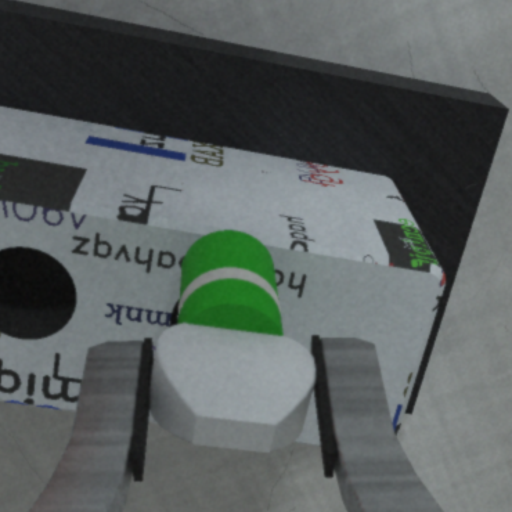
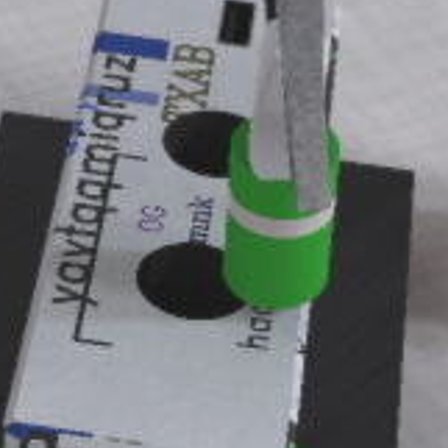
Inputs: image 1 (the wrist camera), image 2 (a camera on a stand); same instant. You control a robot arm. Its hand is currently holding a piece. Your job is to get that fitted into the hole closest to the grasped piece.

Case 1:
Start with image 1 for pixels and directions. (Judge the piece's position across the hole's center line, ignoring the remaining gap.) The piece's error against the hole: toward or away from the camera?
Toward

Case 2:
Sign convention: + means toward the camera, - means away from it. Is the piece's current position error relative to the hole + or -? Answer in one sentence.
The error is +.

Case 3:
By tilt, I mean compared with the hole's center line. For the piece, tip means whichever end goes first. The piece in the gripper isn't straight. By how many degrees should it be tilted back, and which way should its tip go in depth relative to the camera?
4°, tip away from the camera

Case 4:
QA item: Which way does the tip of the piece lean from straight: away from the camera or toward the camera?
The tip leans 4° toward the camera.

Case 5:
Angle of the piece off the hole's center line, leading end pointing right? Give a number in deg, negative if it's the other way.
-1

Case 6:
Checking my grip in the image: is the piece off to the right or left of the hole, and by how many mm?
Right, 1 mm

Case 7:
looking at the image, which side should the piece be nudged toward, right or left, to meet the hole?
left
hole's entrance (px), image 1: (220, 325)
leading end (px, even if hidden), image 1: (227, 270)
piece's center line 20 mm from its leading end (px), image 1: (230, 335)
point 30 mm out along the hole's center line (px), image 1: (219, 425)
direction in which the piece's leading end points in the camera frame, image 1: [-0.05, -0.49, 0.87]
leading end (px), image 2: (274, 276)
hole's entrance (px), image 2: (194, 280)
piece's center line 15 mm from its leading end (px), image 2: (281, 195)
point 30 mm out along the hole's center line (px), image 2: (217, 114)
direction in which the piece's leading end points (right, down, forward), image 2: [-0.04, 0.76, 0.65]
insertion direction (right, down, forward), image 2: [-0.10, 0.77, 0.63]
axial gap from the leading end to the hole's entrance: 2 mm
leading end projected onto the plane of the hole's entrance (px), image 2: (272, 288)
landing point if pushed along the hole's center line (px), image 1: (227, 264)

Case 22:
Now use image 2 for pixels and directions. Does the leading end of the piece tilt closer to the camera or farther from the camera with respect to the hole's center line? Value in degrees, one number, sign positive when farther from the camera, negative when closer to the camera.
+1

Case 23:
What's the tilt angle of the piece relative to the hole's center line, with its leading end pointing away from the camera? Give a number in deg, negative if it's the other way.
+1
